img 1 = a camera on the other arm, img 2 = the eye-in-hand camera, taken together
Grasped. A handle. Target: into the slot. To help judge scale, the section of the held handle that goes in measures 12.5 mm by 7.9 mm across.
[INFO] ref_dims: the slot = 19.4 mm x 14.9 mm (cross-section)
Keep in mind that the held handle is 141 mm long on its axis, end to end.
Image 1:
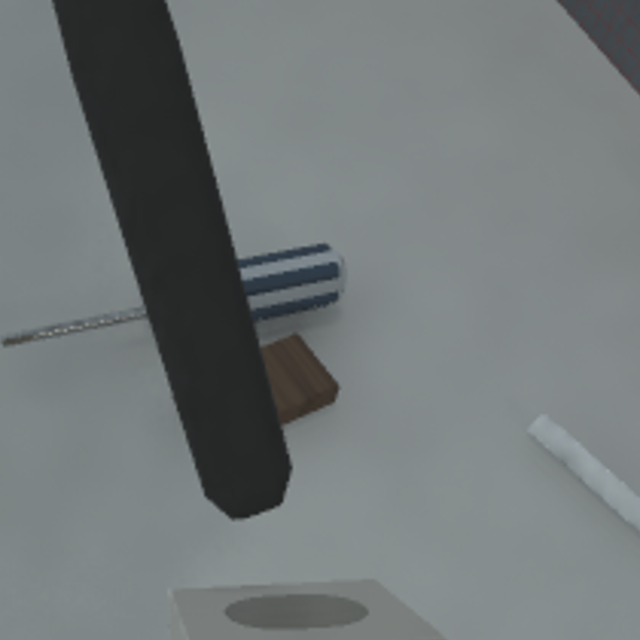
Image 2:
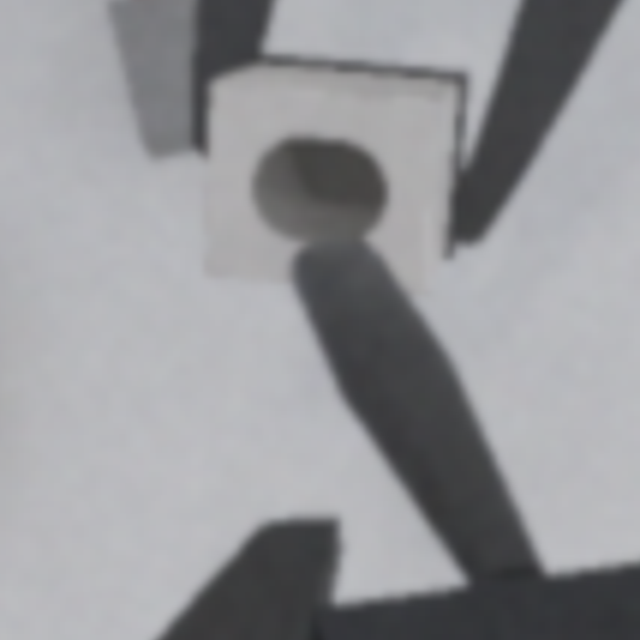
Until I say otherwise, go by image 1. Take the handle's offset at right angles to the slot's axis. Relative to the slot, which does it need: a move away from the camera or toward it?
toward

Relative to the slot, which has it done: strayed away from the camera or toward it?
away

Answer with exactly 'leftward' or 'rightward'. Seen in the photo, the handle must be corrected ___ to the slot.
rightward

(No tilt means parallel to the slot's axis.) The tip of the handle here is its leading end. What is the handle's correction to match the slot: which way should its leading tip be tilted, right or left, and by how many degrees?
Left, 16 degrees

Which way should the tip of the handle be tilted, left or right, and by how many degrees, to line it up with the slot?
Left, 16 degrees

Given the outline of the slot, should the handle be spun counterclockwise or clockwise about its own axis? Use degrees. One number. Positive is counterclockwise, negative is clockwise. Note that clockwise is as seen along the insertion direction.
-8
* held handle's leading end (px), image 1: (256, 510)
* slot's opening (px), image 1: (296, 610)
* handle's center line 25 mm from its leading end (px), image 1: (199, 313)
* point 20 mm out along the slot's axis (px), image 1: (299, 456)
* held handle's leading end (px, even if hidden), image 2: (332, 261)
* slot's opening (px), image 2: (319, 191)
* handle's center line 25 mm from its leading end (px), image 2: (360, 312)
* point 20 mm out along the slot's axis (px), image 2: (295, 213)
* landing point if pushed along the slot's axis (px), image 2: (344, 245)
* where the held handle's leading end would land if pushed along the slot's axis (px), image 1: (257, 596)
